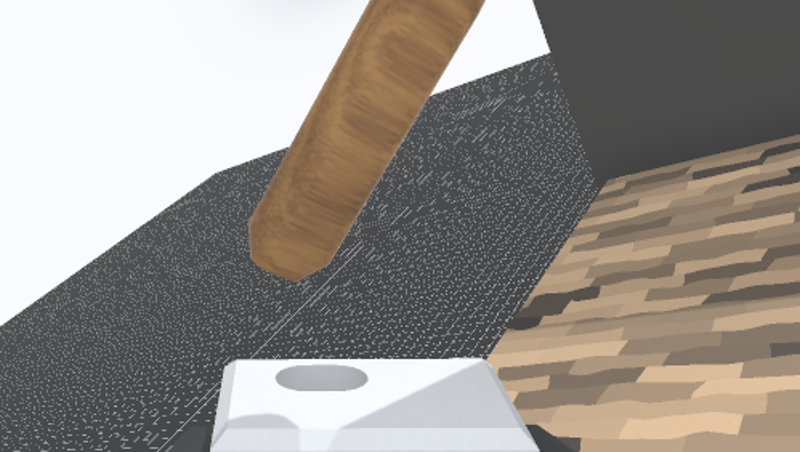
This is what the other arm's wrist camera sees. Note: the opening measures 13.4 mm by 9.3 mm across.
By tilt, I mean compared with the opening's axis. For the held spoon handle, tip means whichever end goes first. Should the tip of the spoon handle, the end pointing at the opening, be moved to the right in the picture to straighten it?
Yes
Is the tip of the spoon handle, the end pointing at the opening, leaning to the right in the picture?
No
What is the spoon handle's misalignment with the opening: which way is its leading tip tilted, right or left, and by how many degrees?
Left, 29 degrees
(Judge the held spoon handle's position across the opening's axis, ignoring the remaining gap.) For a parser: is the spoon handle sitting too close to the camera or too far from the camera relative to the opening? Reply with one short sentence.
It is too close to the camera.
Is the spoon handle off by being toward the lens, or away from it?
Toward the lens, 5.6 mm.
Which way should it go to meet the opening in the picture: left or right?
Right
